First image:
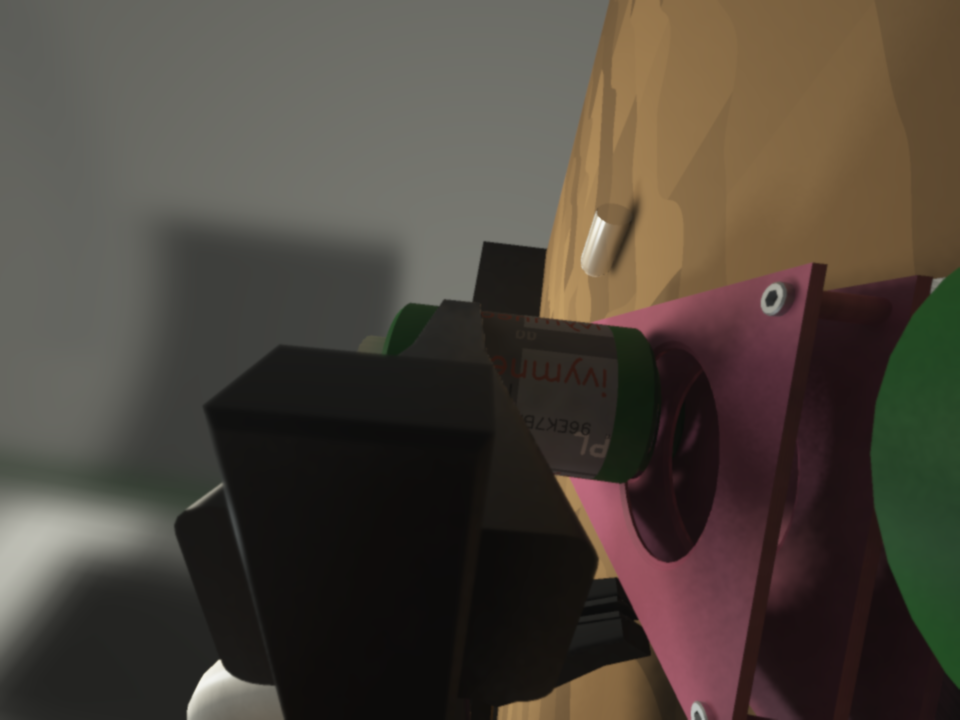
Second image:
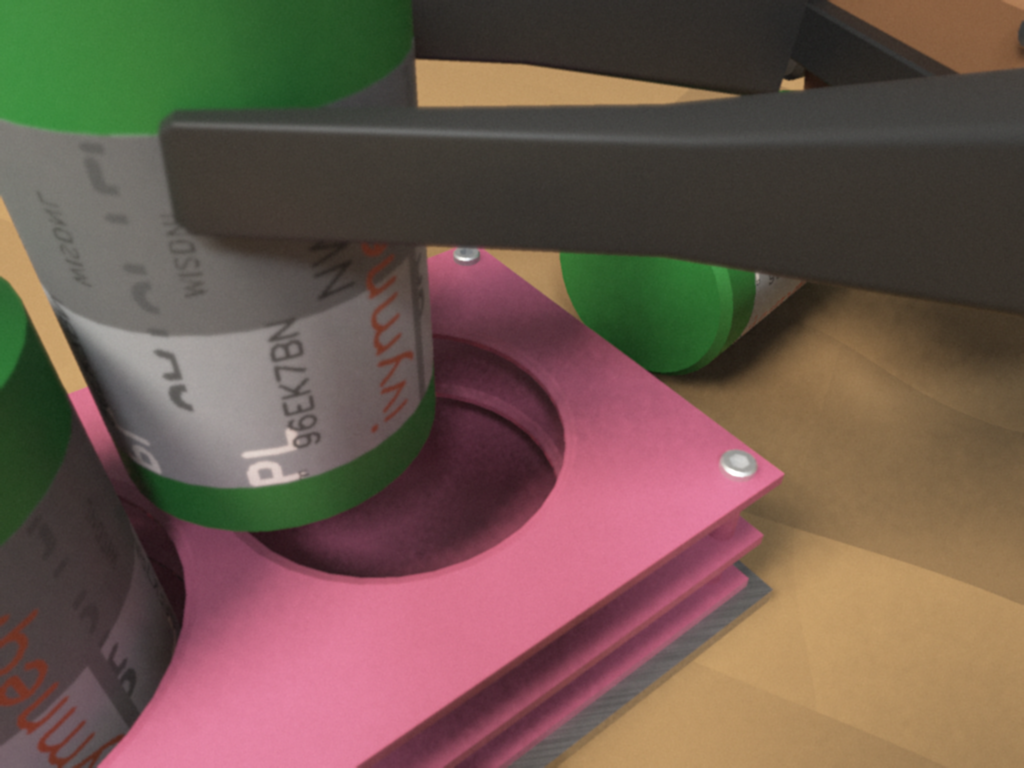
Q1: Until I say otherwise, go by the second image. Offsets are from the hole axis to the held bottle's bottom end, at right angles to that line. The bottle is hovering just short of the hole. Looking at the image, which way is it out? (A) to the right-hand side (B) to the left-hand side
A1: B

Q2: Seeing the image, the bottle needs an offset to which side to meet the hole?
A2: The right

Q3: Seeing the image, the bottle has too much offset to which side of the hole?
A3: The left
